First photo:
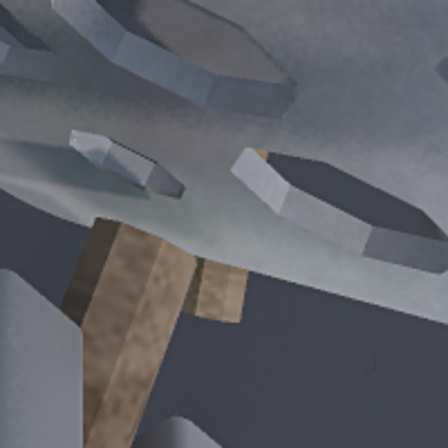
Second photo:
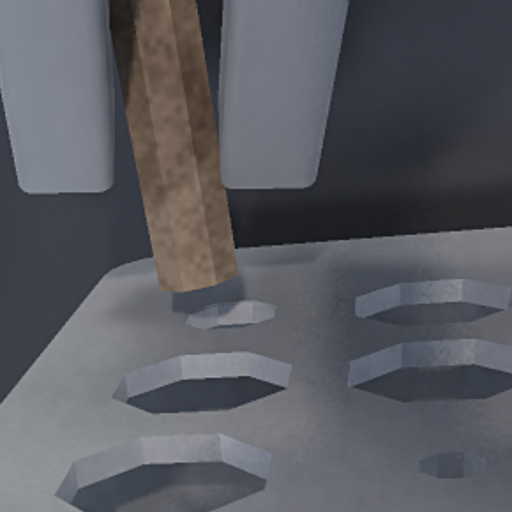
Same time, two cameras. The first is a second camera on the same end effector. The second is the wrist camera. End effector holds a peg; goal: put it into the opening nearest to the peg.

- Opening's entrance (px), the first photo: (126, 164)
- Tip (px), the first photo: (146, 240)
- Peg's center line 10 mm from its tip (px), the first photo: (108, 341)
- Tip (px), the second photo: (199, 279)
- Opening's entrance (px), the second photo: (229, 314)
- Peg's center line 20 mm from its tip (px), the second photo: (169, 111)
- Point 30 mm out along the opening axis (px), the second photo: (212, 64)
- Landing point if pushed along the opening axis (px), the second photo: (202, 324)
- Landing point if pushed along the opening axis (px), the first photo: (171, 186)
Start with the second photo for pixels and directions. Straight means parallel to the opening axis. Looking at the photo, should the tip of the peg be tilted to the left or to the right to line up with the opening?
To the left.
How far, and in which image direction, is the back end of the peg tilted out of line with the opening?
5° to the left
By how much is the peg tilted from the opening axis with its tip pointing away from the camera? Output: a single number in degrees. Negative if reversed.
-1
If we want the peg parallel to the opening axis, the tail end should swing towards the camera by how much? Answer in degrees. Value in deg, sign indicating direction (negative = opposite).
1
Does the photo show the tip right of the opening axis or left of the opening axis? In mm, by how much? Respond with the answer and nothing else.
3.7 mm left
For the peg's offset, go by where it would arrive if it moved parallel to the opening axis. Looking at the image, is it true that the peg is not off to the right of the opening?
Yes
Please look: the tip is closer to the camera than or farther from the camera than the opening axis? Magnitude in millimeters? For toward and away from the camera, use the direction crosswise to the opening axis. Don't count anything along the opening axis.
3.3 mm closer
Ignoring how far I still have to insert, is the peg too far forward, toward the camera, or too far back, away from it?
It's too far forward.
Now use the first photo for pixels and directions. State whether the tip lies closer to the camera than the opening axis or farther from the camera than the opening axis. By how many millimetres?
0.5 mm closer
